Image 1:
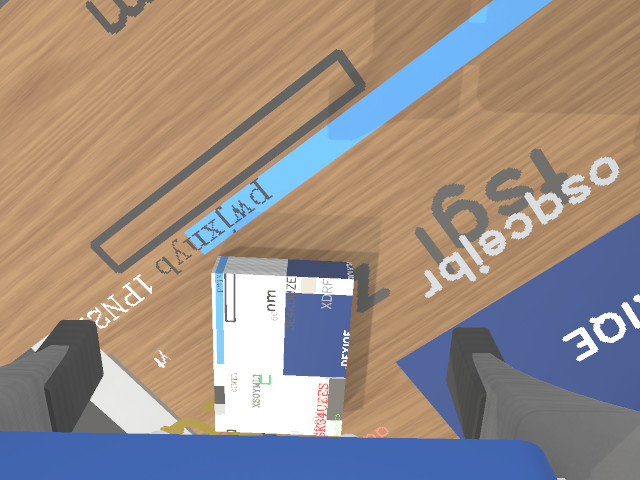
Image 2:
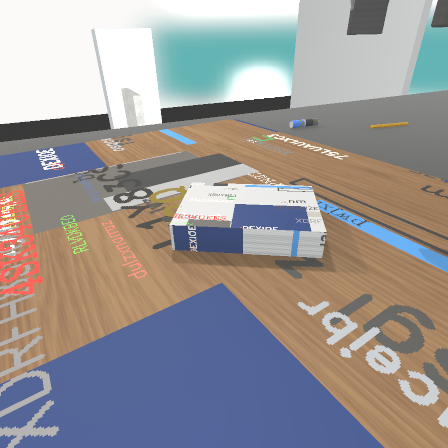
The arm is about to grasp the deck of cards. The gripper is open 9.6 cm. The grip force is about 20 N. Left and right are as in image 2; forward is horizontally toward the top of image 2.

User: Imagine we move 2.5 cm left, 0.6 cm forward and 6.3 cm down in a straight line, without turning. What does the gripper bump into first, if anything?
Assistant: Nothing
